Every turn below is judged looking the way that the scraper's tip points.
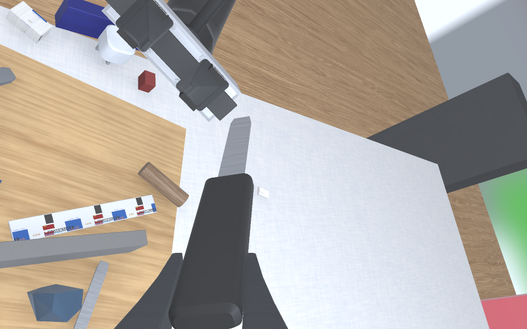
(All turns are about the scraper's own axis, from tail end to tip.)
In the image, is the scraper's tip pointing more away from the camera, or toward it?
away
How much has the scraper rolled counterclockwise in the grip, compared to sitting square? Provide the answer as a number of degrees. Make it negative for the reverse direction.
10.5
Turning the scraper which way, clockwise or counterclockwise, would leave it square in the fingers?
clockwise
